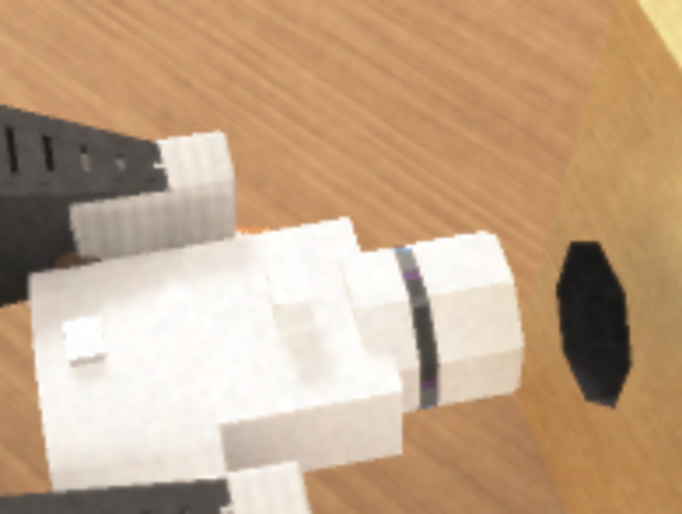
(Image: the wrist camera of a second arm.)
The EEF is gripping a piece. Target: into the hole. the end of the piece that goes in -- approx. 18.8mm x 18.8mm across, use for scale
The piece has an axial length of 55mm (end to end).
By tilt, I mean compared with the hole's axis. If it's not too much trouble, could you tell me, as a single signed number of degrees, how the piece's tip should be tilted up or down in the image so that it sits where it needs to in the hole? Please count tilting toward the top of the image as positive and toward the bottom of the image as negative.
-2°

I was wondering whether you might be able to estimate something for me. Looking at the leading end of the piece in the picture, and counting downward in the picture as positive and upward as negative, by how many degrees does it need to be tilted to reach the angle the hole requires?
+2°

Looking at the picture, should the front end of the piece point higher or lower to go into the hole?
lower

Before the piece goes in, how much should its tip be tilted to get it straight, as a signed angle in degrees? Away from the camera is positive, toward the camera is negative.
+7°

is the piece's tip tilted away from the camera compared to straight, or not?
no

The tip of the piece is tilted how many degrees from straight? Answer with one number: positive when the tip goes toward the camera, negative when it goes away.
+7°

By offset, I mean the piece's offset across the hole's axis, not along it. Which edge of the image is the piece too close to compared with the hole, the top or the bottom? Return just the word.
top

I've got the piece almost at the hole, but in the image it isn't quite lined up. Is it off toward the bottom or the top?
top
